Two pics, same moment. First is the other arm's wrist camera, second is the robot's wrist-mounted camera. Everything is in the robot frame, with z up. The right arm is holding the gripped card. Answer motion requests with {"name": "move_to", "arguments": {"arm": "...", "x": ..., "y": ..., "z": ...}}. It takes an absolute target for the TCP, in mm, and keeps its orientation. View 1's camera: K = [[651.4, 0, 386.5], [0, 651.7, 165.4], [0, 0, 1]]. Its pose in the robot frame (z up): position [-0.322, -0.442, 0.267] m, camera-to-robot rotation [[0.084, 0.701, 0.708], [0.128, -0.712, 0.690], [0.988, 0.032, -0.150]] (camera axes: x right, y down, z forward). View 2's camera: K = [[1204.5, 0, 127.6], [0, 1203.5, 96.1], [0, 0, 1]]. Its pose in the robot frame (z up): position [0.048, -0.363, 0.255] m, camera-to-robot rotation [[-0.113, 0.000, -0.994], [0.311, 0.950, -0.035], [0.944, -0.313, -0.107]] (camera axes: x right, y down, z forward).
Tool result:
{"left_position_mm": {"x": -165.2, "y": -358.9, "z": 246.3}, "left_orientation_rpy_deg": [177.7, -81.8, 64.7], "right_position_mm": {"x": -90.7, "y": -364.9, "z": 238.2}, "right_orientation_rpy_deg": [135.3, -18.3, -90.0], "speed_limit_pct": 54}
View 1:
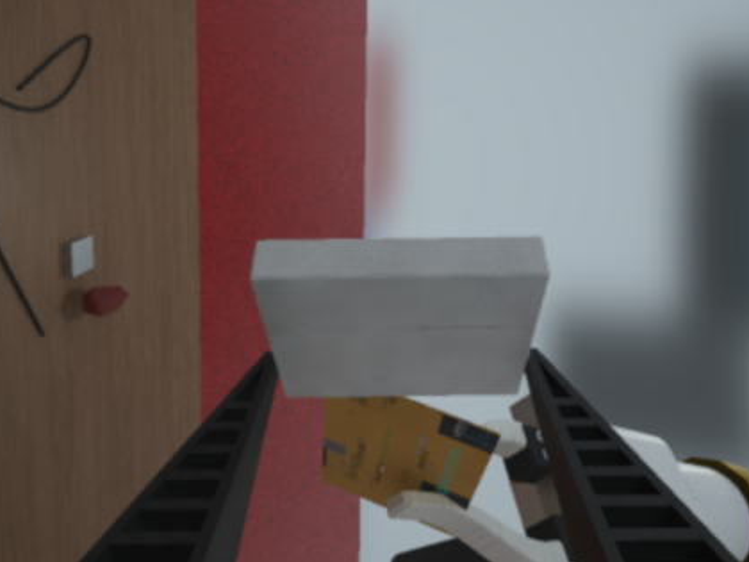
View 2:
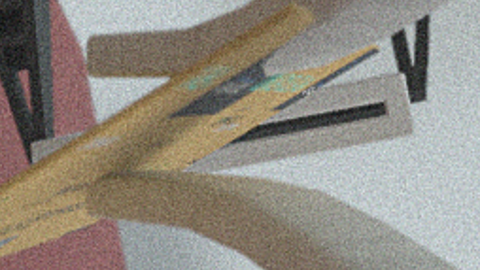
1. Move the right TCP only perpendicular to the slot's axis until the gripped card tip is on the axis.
{"name": "move_to", "arguments": {"arm": "right", "x": -90.9, "y": -365.1, "z": 235.3}}
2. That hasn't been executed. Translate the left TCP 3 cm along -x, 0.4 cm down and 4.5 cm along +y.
{"name": "move_to", "arguments": {"arm": "left", "x": -195.2, "y": -313.9, "z": 242.3}}
